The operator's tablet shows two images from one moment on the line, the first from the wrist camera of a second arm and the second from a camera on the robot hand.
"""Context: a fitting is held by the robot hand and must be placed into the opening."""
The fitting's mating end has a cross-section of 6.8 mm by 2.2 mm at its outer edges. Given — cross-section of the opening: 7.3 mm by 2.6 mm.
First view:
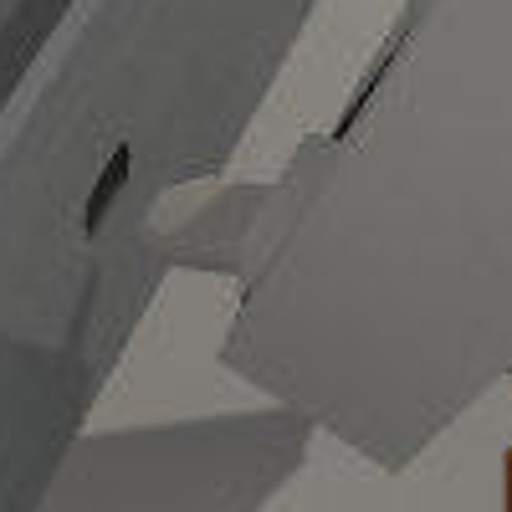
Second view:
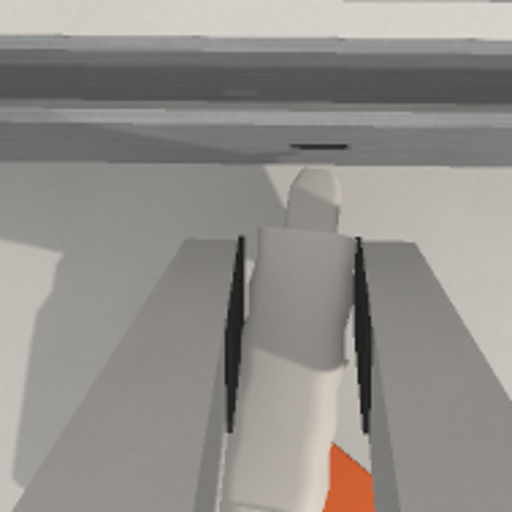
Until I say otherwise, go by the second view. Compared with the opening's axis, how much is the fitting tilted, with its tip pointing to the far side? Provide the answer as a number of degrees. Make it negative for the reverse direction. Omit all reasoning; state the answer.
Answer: +7

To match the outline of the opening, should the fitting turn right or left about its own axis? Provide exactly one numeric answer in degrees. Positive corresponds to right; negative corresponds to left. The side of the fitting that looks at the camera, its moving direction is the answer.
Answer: +10

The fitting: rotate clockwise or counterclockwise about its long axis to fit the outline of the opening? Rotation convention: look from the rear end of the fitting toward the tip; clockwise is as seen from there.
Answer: clockwise

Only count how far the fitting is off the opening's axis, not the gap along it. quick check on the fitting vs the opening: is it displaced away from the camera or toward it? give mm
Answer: away from the camera, 1.4 mm

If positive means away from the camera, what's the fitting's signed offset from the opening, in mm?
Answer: +1.4 mm

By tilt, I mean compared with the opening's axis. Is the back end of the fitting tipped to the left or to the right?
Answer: left

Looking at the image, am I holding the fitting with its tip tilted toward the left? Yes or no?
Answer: No

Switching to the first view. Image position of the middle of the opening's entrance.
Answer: (107, 190)

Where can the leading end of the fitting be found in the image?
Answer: (153, 216)

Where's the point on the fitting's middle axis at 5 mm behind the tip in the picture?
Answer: (227, 226)

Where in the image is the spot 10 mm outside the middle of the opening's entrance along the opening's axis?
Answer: (268, 213)

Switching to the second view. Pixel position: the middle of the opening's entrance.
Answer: (319, 146)

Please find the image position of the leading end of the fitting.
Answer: (318, 170)

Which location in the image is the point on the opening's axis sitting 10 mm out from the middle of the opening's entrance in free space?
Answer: (319, 225)

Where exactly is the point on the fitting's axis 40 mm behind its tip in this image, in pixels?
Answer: (269, 501)

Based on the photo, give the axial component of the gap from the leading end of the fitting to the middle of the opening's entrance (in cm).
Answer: 0.28 cm

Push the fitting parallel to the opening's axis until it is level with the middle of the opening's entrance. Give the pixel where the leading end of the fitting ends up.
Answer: (319, 148)

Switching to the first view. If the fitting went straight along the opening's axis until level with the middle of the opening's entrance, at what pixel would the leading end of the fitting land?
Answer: (108, 209)
